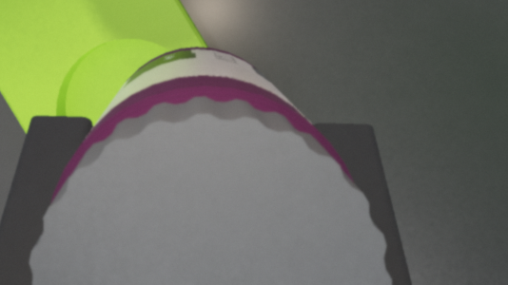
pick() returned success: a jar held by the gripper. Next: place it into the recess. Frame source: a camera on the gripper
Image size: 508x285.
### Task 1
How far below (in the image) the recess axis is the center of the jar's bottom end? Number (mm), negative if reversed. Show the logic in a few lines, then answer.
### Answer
Leading end at (197, 134), recess at (129, 112)
Gap along the axis ≈ 44.4 mm
Pushed straight in, it lands at (201, 107)
Its miss has a component of 6.0 px up in the image
Scale that way ≈ 2.85 px/mm
Offset = 6.0 / 2.85 = 2.1 mm
So: -2.1
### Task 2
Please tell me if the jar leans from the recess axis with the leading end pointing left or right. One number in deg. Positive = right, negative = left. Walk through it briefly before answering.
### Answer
Leading end at (197, 134)
50 mm back along its center line: (202, 200)
If it were straight, that would be at (188, 192)
The difference has a component of 14.3 px right
At about 5.49 px/mm, that's 14.3 / 5.49 = 2.6 mm
Its rear end leans asin(2.6 / 50) = 3° that way, so its leading end points left
So: -3
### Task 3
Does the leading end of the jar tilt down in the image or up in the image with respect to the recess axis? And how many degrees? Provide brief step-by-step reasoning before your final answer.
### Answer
Leading end at (197, 134)
50 mm back along its center line: (202, 200)
If it were straight, that would be at (188, 192)
The difference has a component of 7.9 px down in the image
At about 5.43 px/mm, that's 7.9 / 5.43 = 1.5 mm
Its rear end leans asin(1.5 / 50) = 2° that way, so its leading end points up in the image
So: Up, 2°
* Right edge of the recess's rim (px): (203, 113)
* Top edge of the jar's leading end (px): (197, 53)
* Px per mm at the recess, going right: 2.8
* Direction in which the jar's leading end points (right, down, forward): [-0.01, -0.06, 1.00]
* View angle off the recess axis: 13°
